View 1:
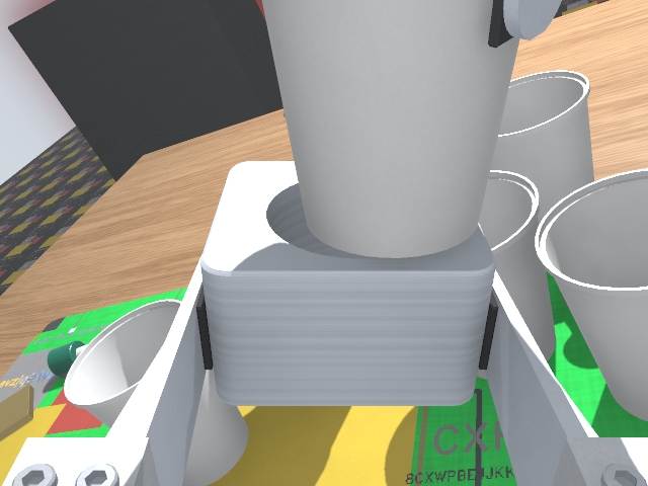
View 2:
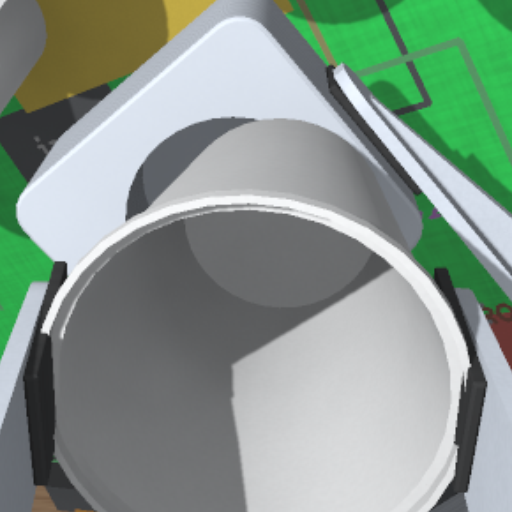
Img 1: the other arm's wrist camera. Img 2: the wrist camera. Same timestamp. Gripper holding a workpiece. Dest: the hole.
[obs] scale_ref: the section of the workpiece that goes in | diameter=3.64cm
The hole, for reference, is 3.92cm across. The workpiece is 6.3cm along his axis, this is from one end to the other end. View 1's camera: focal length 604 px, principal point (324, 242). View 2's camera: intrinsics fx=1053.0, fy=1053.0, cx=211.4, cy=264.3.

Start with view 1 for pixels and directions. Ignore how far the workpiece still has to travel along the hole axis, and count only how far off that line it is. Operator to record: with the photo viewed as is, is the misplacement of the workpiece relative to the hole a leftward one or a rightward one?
Rightward
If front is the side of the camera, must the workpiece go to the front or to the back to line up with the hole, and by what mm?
To the back, 3.5 mm.
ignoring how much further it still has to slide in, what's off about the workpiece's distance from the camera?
it's too close
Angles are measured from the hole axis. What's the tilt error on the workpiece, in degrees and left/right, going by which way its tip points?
3° right
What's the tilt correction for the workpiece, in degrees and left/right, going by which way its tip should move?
3° left
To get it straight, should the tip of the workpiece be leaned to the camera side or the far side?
Lean it 2° to the far side.
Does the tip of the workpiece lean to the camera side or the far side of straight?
It leans to the camera side, by 2°.
